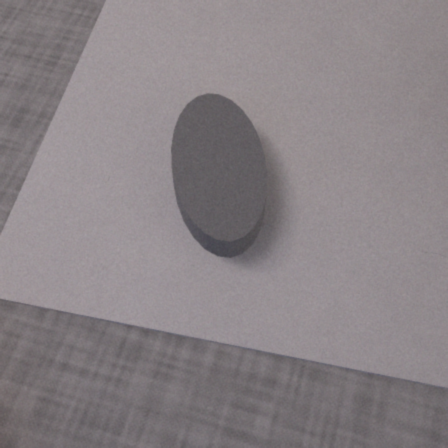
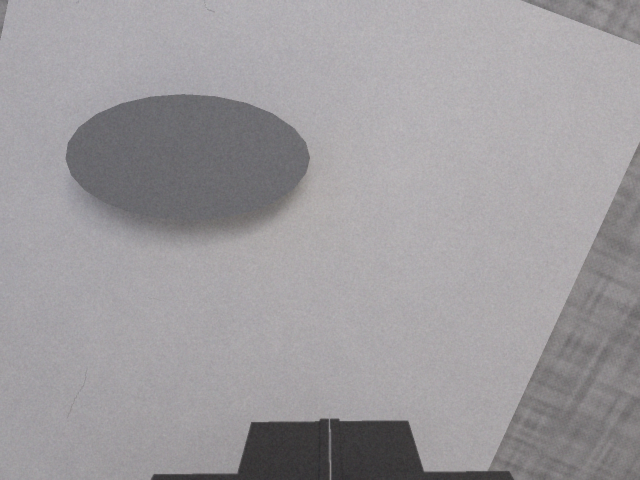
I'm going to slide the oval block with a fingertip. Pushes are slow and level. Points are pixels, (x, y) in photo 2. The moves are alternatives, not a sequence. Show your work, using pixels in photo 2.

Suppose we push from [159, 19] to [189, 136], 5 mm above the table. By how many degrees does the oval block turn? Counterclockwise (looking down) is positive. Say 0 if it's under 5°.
Center of mass: [192, 158]
The line of the push goes through the center of mass.
That leaves almost no lever to turn it.
Answer: 0

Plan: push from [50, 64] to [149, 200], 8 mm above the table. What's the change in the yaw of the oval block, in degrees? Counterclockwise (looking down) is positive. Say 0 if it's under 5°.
Center of mass: [192, 158]
Looking along the push, its line passes 29 mm right of the center of mass.
Pushing on the right turns it counterclockwise.
Answer: 37

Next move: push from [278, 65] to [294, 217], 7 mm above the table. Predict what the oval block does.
Center of mass: [192, 158]
Looking along the push, its line passes 44 mm left of the center of mass.
Pushing on the left turns it clockwise.
Answer: It slides, and turns clockwise by about 50° (seen from above).

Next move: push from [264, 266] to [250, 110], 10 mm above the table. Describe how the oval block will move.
Center of mass: [192, 158]
Looking along the push, its line passes 29 mm right of the center of mass.
Pushing on the right turns it counterclockwise.
Answer: It slides, and turns counterclockwise by about 45° (seen from above).

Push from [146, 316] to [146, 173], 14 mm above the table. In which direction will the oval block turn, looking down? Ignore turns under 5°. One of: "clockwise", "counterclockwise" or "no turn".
Center of mass: [192, 158]
Looking along the push, its line passes 19 mm left of the center of mass.
Pushing on the left turns it clockwise.
Answer: clockwise
